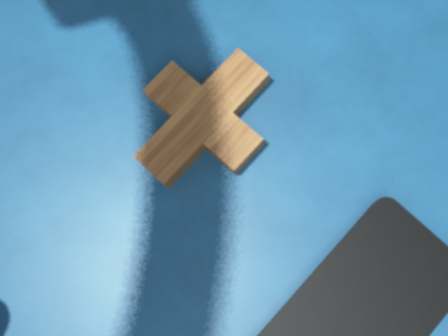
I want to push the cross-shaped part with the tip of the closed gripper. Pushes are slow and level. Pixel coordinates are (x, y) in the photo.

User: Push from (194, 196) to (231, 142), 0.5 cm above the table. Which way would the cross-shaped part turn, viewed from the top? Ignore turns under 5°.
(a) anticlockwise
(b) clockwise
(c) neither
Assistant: a

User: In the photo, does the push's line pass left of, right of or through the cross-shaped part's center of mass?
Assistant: Right of it

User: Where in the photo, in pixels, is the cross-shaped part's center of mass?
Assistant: (203, 117)
